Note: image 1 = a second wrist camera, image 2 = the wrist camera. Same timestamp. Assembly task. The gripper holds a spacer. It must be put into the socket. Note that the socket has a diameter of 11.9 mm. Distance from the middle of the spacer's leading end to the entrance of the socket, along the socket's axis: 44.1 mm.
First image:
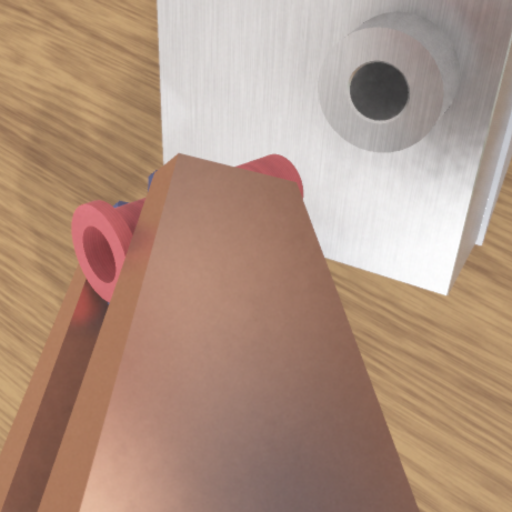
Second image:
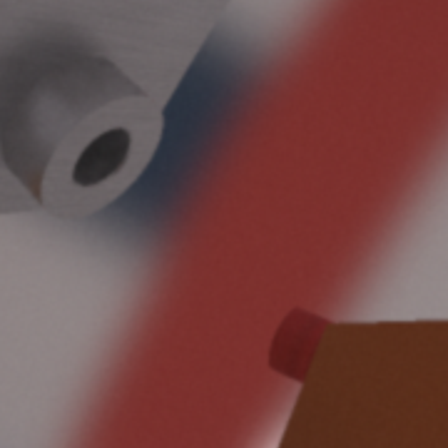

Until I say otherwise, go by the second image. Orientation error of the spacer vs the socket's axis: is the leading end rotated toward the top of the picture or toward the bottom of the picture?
Down
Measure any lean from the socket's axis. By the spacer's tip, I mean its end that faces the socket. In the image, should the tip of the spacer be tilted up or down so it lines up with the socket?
up
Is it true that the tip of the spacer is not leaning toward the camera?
Yes
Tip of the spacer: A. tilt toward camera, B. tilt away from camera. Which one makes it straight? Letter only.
A
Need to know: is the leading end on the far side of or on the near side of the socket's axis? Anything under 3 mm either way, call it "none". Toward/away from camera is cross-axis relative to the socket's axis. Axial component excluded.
none
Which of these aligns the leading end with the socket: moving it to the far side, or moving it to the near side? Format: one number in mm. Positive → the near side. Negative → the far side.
0.2
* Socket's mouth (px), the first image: x=377, y=92
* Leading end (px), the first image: x=279, y=185
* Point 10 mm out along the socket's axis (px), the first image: x=359, y=110
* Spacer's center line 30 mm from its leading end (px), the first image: x=118, y=247
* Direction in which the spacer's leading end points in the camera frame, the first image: [0.78, -0.33, 0.52]
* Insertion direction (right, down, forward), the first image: [0.54, -0.50, 0.68]
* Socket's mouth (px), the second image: x=103, y=159
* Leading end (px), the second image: x=286, y=338
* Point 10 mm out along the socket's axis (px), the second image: x=140, y=196
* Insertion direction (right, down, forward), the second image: [-0.72, -0.67, 0.16]
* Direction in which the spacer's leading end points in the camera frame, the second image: [-0.89, -0.39, 0.24]
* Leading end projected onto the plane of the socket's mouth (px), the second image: x=104, y=159
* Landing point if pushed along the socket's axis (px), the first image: x=377, y=92
